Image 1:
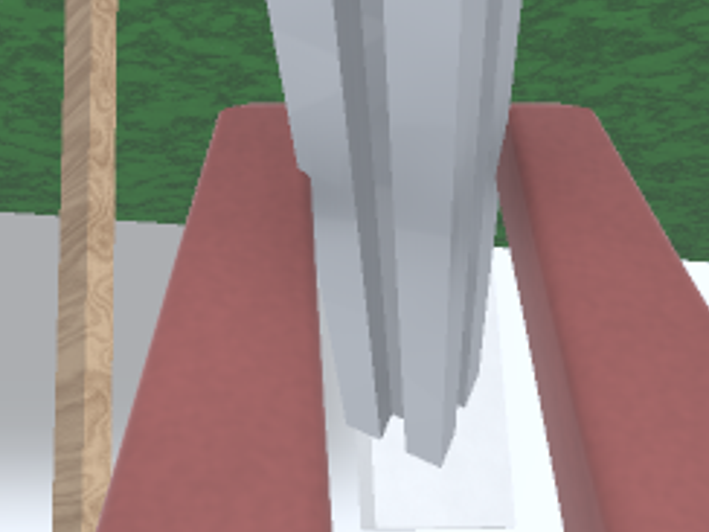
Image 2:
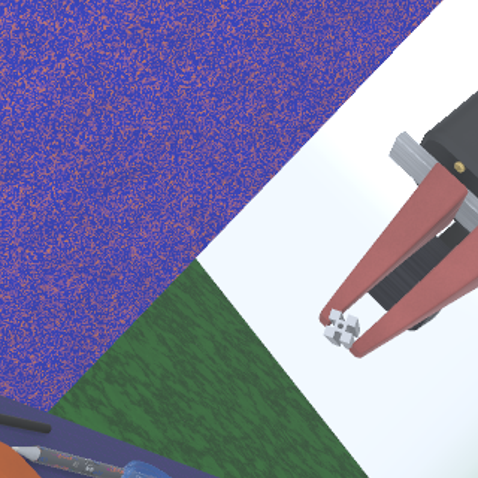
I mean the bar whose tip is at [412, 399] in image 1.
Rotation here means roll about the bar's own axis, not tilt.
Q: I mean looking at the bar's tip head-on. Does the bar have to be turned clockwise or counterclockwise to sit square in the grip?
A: clockwise

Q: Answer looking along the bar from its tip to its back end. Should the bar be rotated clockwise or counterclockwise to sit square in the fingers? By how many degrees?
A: clockwise, 25.9°

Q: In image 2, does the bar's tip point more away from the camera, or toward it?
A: toward

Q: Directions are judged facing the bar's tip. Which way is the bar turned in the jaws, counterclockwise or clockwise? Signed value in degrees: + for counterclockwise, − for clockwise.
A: +25.9

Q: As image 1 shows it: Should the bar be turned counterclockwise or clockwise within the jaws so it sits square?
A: counterclockwise
